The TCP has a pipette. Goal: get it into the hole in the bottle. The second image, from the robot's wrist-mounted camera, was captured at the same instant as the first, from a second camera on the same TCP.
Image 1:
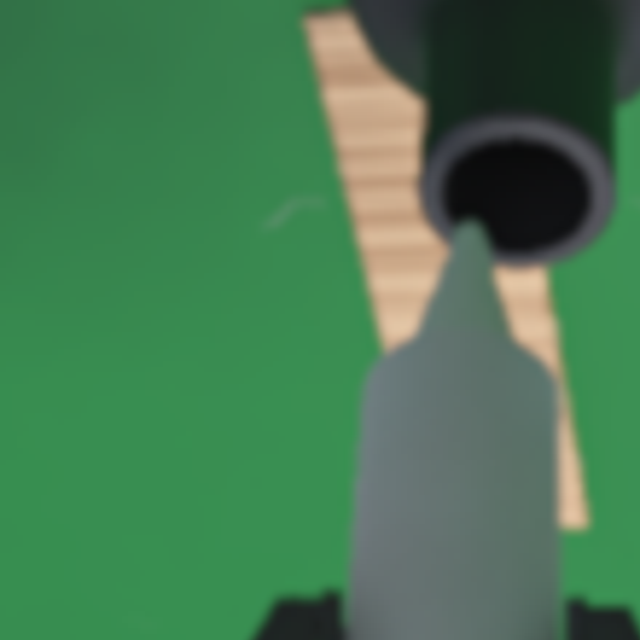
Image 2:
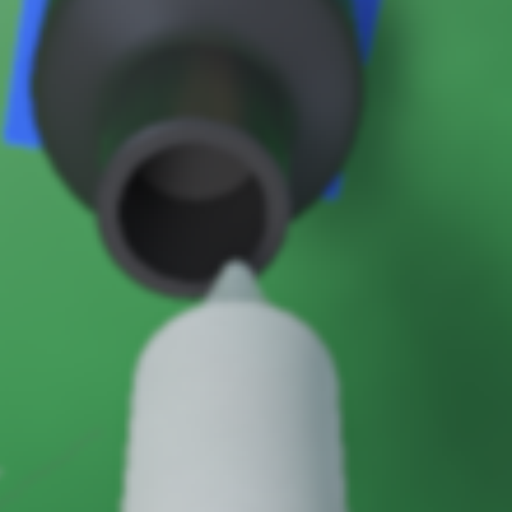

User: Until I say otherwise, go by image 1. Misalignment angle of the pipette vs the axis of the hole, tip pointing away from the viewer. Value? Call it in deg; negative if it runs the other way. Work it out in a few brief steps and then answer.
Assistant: If it were straight, the pipette would be seen about 40° from end-on
It's seen about 39° from end-on
Its rear end leans 40 - 39 = 1° toward the viewer, so its tip points away from the viewer
Answer: 1

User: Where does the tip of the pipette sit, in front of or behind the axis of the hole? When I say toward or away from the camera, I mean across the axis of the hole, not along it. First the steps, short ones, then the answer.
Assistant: Image 1: tip at (469, 233), hole at (516, 196)
Image 2: tip at (236, 275), hole at (192, 213)
Let g be the gap along the axis, d the offset away from image 1's camera, and s the offset to the right in image 1
s ≈ -3.4 mm
In image 1 it looks 2.8 mm out along the axis: 0.64 g + 0.77 d + 0.01 s = 2.8
In image 2 it looks 4.4 mm out along the axis: 0.38 g - 0.92 d + 0.02 s = 4.4
Solving: g = 6.9 mm, d = -2.0 mm
Answer: in front

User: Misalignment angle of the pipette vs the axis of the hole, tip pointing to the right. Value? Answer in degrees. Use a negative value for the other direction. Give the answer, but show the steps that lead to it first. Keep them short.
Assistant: Tip at (469, 233)
30 mm back along its center line: (458, 523)
If it were straight, that would be at (455, 531)
The difference has a component of 2.7 px to the right
At about 15.25 px/mm, that's 2.7 / 15.25 = 0.2 mm
Its rear end leans asin(0.2 / 30) = 0° that way
Answer: 0
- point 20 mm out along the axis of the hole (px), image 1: (511, 380)
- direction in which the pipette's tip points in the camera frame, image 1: [0.00, -0.73, 0.68]
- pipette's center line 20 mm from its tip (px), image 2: (235, 404)
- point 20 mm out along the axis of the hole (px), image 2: (188, 325)
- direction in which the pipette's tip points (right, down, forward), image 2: [0.01, -0.50, 0.87]
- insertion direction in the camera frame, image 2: [0.00, -0.48, 0.88]
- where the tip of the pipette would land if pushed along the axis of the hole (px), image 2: (236, 239)
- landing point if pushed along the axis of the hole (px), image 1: (471, 173)

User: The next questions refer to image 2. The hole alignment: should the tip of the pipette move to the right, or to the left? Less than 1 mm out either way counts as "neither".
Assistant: left

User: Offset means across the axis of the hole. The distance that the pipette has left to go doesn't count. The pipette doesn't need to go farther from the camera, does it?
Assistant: No, it doesn't.

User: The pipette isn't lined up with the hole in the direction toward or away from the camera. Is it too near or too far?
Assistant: Too far
